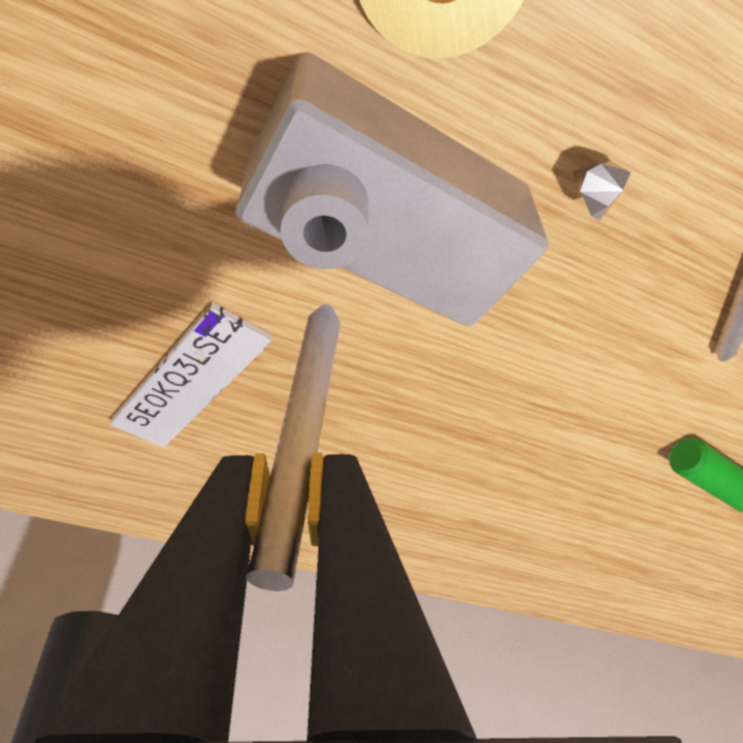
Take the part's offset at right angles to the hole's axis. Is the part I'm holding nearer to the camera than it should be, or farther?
It's farther than it should be.

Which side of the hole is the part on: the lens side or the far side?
the far side

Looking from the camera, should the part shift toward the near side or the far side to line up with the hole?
Near side

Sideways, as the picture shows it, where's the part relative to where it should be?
Too far right

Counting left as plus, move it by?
1.6 mm

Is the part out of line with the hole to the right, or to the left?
right

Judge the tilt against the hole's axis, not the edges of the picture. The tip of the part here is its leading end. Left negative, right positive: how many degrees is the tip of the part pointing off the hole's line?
5.6°

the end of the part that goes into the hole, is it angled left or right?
right

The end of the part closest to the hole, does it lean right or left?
It leans right.
